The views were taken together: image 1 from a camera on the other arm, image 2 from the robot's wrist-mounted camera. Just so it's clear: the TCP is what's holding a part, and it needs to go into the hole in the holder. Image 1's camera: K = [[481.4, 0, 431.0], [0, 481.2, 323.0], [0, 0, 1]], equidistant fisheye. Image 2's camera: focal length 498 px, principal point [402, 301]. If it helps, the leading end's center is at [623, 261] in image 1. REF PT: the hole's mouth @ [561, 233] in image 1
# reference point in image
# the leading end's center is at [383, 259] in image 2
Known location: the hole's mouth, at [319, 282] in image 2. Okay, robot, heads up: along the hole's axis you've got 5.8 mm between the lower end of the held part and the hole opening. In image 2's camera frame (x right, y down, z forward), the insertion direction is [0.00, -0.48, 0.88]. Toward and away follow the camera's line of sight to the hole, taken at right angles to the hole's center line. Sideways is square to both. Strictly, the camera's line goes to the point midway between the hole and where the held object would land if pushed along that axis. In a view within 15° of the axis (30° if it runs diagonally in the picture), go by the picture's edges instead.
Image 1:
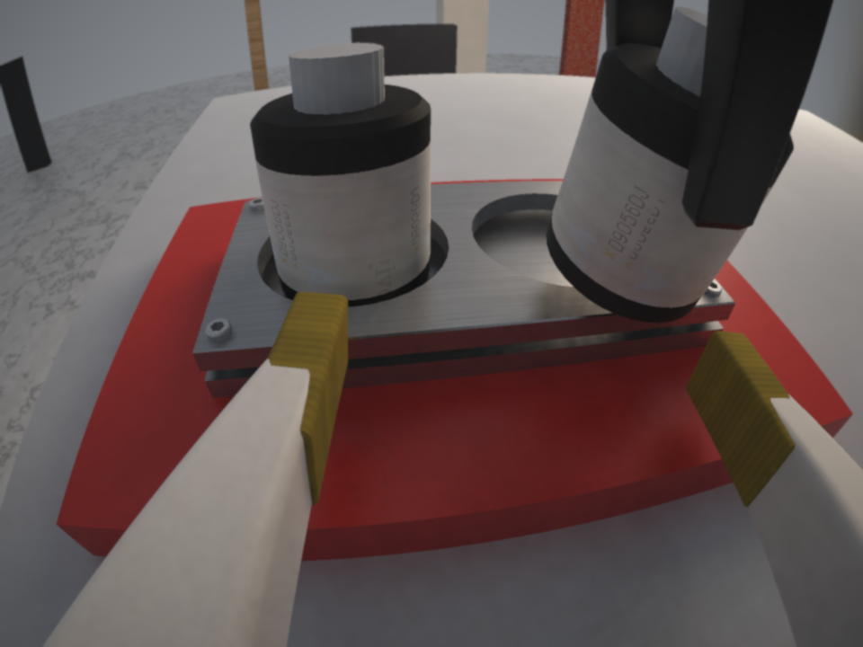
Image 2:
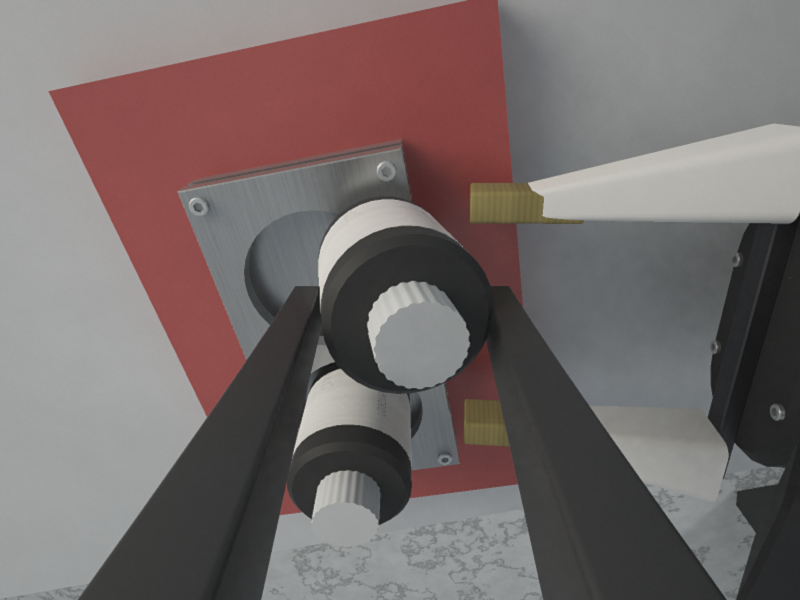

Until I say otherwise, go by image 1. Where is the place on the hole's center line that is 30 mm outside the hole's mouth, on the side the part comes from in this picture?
[577, 131]
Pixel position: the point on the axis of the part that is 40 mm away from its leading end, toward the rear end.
[691, 118]
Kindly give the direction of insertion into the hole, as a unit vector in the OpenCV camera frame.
[-0.01, 0.75, 0.66]
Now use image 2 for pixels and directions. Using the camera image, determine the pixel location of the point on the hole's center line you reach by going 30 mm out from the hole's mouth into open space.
[304, 329]
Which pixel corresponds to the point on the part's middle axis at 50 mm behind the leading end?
[413, 326]
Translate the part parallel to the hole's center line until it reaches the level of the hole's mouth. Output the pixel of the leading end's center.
[383, 252]
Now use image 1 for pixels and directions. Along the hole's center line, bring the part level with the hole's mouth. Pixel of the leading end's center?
[618, 281]
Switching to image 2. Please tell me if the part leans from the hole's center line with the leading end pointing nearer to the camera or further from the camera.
further
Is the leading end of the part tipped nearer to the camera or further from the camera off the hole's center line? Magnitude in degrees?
further, 8 deg
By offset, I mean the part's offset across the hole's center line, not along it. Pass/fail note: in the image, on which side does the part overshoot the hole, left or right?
Right
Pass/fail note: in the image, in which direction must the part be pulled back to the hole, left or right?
Left
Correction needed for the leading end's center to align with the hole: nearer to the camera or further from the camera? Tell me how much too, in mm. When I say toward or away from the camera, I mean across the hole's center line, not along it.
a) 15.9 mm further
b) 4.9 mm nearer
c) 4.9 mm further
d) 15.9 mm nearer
a
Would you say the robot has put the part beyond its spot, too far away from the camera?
No
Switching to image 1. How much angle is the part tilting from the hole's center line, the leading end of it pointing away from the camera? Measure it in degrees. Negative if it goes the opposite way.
7
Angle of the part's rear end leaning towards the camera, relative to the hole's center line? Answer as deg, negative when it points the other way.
7
